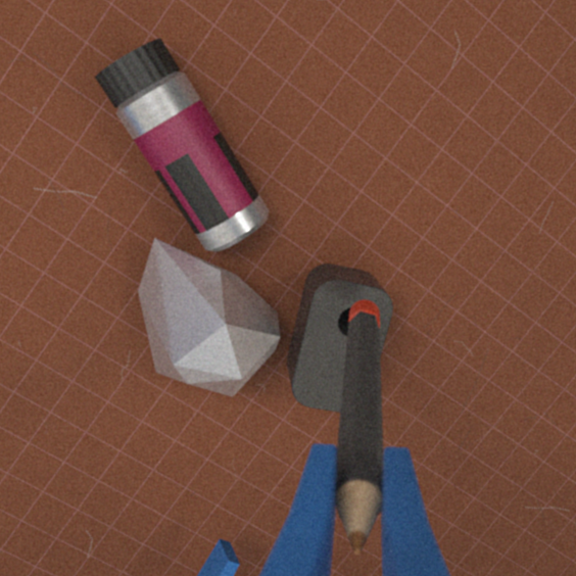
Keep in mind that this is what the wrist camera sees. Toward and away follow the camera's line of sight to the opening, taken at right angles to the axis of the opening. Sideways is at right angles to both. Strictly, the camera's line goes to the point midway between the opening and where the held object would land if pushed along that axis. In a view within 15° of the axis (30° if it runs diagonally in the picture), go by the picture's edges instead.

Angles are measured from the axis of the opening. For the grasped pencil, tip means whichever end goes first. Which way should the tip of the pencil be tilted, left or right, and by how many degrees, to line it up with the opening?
Left, 10 degrees
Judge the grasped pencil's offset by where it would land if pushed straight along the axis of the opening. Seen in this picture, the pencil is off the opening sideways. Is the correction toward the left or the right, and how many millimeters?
Toward the left, 5.1 mm
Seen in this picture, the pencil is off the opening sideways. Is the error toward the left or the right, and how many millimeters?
Toward the right, 5.1 mm
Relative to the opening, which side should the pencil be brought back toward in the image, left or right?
Left
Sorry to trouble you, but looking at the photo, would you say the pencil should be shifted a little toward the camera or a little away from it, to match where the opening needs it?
away
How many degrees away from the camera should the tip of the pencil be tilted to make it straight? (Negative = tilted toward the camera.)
-6°
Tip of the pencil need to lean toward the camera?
Yes
